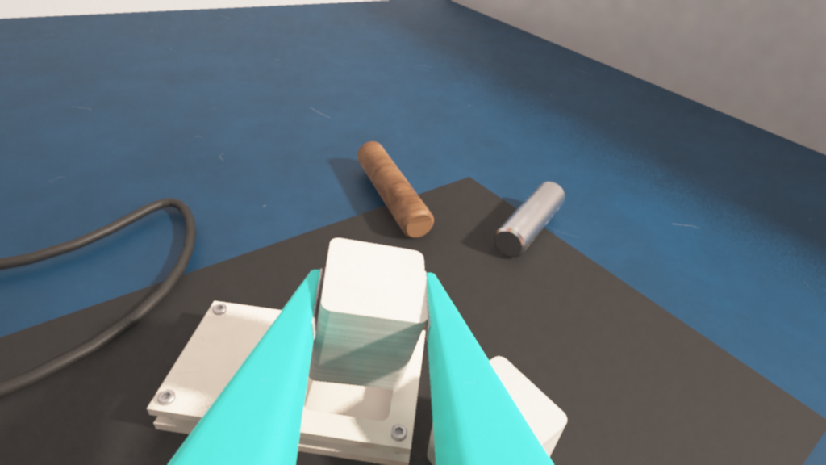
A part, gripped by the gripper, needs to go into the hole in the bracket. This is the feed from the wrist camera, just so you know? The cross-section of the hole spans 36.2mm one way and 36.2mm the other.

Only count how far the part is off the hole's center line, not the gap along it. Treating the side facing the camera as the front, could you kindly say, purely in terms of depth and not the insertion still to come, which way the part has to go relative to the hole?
Toward the back
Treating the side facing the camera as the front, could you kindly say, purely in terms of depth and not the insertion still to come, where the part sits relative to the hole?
In front of it
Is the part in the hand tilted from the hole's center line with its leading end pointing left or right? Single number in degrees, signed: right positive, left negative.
-10
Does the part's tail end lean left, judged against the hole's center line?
No
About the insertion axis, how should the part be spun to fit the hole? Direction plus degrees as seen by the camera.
CW 9°
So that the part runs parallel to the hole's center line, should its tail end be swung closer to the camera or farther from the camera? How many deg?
2° farther
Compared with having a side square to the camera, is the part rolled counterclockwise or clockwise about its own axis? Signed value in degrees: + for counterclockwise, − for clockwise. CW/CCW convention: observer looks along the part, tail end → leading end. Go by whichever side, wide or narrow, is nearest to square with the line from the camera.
10
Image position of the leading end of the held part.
[357, 346]
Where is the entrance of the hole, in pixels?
[353, 378]
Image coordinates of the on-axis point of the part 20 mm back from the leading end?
[366, 314]
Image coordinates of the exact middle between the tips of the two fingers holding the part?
[373, 277]
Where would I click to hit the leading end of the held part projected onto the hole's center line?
[353, 342]
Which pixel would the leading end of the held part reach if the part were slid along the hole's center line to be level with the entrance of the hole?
[356, 382]
